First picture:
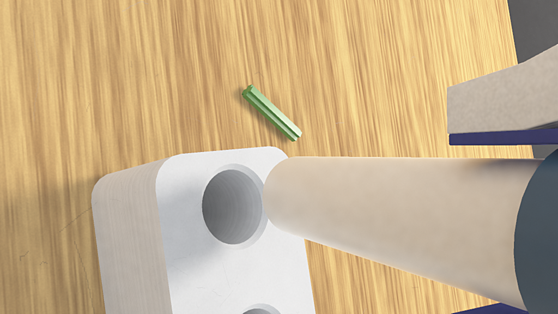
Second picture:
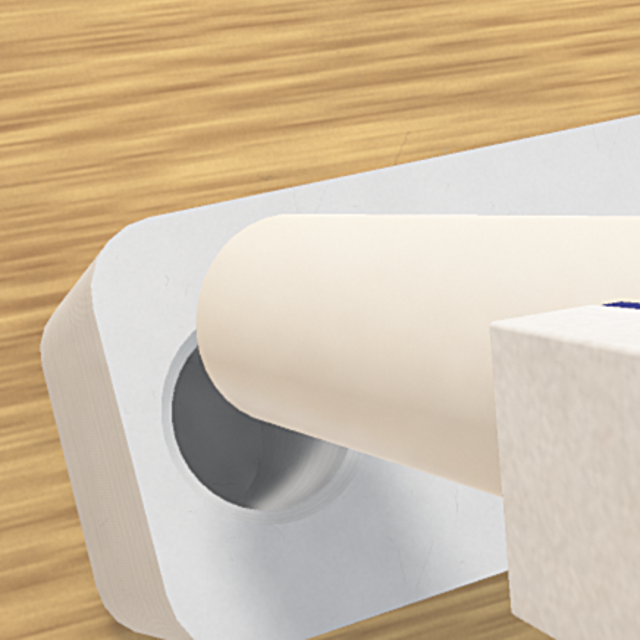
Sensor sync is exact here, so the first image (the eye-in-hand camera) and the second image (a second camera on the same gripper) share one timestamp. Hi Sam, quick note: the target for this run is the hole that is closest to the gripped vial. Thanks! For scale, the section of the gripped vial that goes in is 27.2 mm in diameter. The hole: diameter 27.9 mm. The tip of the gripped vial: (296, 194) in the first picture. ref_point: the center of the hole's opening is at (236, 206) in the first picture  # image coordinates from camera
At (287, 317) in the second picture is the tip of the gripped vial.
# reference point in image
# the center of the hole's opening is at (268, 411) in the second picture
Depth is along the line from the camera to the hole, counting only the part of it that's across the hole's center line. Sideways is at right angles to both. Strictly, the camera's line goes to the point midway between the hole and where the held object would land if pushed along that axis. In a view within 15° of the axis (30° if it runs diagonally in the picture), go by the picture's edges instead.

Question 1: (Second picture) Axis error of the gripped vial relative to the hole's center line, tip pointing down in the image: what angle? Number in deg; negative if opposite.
-17

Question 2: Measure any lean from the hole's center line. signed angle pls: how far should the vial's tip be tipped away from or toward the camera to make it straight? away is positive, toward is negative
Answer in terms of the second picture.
+4°

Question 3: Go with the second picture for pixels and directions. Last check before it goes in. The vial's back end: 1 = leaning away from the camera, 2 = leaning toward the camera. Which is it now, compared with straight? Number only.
1

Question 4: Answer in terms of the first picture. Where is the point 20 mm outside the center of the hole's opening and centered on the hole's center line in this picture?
(272, 202)

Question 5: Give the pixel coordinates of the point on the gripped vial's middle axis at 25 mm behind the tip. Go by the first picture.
(335, 201)

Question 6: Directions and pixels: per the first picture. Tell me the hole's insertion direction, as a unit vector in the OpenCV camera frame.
[-0.67, 0.14, 0.73]

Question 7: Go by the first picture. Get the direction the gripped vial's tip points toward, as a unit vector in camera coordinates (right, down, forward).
[-0.45, 0.00, 0.89]

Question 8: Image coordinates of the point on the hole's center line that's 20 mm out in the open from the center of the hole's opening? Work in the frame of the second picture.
(313, 394)

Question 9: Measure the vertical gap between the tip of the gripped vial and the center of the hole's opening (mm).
21.3 mm

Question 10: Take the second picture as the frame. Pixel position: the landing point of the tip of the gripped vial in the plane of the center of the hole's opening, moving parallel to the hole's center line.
(241, 343)

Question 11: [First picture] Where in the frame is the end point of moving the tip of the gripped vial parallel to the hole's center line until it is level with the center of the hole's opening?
(257, 199)

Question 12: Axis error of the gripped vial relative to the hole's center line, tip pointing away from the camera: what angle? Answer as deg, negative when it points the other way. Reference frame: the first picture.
16

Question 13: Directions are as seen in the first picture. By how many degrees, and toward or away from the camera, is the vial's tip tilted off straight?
16 degrees, away from the camera.
